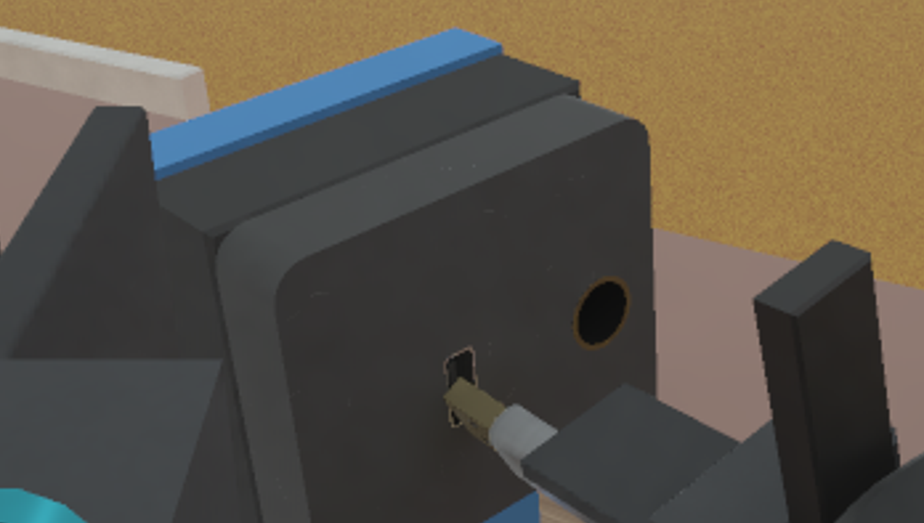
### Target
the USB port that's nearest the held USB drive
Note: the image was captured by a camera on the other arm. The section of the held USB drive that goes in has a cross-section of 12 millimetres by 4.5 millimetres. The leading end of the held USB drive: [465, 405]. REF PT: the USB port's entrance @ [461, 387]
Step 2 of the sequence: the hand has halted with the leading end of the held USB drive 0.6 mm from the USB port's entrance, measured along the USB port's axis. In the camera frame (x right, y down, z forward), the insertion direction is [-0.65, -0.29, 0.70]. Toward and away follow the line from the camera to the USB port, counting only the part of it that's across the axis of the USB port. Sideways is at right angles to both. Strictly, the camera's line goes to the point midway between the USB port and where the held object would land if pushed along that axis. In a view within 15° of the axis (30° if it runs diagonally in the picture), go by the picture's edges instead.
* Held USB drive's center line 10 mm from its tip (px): [507, 433]
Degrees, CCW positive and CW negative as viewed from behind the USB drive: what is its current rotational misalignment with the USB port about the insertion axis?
28.1°
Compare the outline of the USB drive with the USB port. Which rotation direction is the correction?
Clockwise
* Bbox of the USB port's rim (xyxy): [445, 347, 477, 427]
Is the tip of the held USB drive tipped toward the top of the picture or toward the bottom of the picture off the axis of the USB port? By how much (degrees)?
Up, 1.2 degrees
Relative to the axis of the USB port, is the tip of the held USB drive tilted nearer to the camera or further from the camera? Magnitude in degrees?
Nearer, 3.9 degrees
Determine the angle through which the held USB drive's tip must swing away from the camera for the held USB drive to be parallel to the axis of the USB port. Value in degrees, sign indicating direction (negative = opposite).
+3.9
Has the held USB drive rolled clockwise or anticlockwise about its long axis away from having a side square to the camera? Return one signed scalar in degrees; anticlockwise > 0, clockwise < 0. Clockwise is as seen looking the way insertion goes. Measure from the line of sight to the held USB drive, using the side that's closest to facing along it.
-11.0
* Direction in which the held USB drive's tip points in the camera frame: [-0.67, -0.34, 0.66]
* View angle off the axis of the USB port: 47.3 degrees
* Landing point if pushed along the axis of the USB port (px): [463, 404]
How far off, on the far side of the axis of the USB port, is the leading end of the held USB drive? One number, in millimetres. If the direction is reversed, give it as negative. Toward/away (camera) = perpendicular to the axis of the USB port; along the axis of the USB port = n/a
+2
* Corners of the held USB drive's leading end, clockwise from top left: [459, 375], [489, 413], [471, 434], [441, 397]
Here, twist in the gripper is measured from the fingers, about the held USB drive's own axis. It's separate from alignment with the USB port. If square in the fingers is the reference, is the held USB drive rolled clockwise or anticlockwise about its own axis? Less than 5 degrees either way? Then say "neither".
Anticlockwise
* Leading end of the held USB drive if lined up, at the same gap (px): [464, 388]
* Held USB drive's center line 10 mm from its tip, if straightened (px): [505, 431]
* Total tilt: 4.0 degrees
